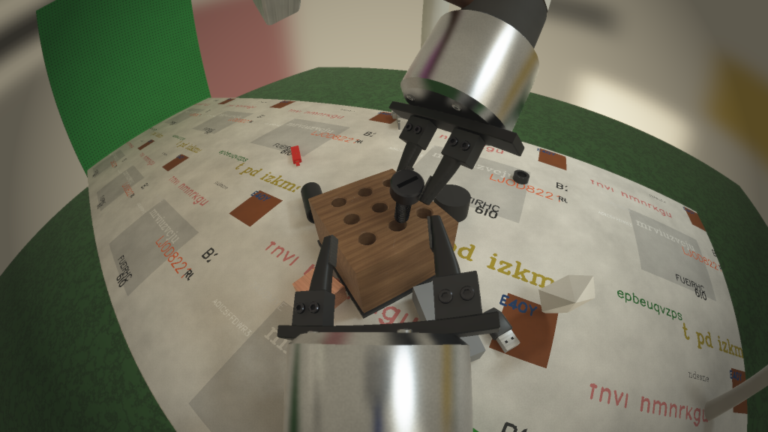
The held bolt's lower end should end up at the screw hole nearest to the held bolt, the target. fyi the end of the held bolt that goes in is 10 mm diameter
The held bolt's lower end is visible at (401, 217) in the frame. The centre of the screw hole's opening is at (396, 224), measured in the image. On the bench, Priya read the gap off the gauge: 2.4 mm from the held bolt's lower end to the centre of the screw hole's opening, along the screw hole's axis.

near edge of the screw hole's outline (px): (396, 230)
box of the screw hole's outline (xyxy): [388, 218, 405, 230]
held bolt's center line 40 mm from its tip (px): (407, 182)
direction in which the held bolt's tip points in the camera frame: [-0.03, 0.48, 0.88]
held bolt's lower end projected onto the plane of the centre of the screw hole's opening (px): (401, 219)
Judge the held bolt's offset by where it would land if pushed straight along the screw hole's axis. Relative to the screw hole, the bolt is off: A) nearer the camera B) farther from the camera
B
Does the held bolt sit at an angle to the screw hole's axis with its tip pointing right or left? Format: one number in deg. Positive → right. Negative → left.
-5
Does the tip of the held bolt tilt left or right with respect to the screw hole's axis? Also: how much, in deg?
left, 5°
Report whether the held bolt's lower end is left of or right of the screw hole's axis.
right
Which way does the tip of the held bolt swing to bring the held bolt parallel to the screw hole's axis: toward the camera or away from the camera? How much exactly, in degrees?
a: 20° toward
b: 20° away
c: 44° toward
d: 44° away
a
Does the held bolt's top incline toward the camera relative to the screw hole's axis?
yes
